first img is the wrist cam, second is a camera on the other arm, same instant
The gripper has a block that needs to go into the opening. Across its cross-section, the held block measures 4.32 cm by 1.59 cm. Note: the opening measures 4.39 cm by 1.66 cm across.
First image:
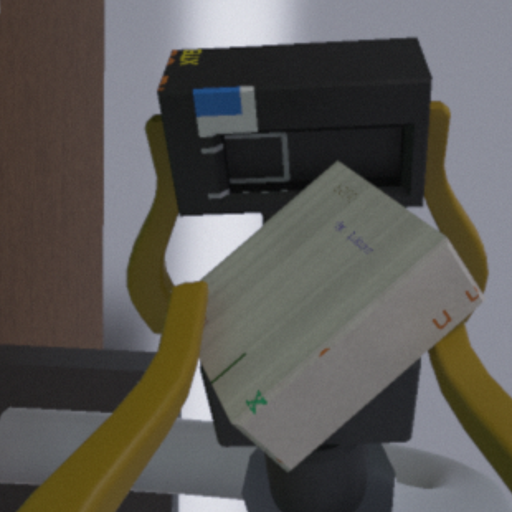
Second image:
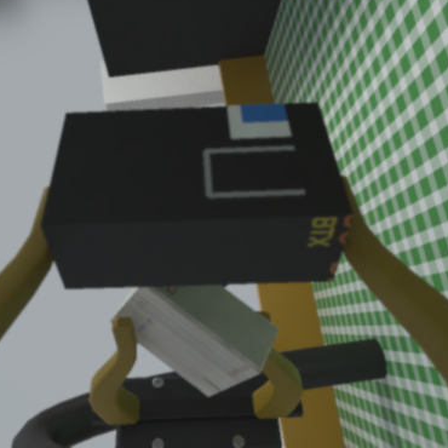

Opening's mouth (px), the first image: (313, 165)
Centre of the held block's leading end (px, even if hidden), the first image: (275, 255)
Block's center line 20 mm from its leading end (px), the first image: (315, 301)
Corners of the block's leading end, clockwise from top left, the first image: (176, 301), (334, 165), (367, 212), (218, 341)
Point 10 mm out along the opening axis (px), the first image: (314, 187)
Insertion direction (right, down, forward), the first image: [0.01, -0.60, 0.80]
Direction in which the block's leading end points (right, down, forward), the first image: [-0.37, -0.40, 0.84]
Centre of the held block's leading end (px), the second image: (213, 306)
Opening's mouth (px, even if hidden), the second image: (180, 238)
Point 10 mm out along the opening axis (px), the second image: (182, 260)
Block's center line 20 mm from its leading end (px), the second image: (189, 324)
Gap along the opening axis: 35.4 mm
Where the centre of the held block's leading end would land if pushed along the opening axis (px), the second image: (214, 237)
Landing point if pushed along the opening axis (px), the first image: (279, 166)
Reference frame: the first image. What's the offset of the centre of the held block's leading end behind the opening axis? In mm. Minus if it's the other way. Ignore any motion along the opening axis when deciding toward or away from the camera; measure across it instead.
0.3
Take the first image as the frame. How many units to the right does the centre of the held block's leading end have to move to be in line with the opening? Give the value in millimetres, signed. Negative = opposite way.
8.5
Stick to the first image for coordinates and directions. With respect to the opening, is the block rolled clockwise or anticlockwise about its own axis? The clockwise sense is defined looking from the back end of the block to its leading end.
Anticlockwise
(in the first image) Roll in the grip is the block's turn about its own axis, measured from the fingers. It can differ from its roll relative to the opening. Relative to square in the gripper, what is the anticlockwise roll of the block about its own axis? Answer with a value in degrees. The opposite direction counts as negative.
33
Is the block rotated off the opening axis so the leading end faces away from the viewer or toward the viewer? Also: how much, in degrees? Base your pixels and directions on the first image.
Away, 11°
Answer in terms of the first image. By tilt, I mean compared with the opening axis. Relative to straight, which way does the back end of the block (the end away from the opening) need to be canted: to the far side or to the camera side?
Far side
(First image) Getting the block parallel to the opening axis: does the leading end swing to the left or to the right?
Right
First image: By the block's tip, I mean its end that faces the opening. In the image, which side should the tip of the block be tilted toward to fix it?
Right
